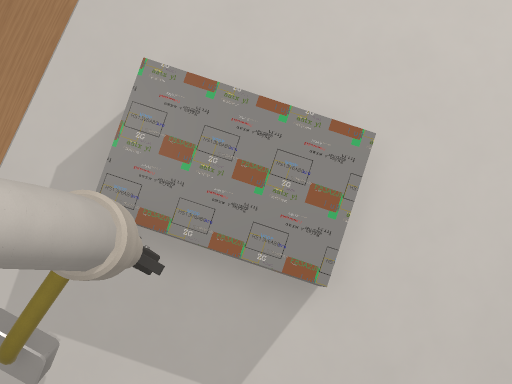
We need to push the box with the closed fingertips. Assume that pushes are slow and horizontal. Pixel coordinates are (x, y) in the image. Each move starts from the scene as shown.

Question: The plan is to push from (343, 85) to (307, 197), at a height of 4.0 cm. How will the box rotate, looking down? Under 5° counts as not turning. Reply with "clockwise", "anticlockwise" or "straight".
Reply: clockwise

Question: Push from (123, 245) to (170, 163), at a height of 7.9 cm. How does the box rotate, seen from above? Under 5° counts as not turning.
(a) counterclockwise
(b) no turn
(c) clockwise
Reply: c

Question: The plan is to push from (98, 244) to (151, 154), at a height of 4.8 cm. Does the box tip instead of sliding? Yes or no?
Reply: No

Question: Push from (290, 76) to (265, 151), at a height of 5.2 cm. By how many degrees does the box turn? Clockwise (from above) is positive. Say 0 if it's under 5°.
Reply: 12
